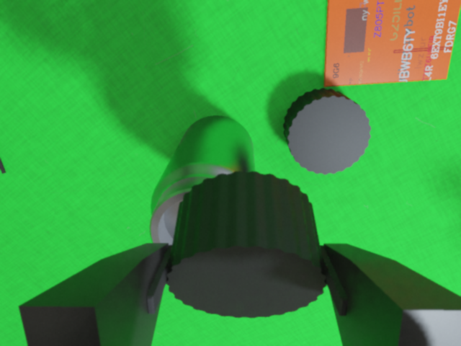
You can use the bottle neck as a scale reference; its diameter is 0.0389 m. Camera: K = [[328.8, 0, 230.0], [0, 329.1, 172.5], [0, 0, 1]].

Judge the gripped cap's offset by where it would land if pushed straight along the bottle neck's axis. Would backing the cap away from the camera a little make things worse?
No
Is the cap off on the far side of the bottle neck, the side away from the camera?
No
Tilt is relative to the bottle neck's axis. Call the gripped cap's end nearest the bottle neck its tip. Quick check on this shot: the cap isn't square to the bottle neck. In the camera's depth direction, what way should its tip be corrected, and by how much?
Away from the camera, 22°
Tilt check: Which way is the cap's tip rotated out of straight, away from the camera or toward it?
The tip is rotated 22° toward the camera.
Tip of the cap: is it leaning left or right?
Left.
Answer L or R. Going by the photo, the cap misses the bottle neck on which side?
R
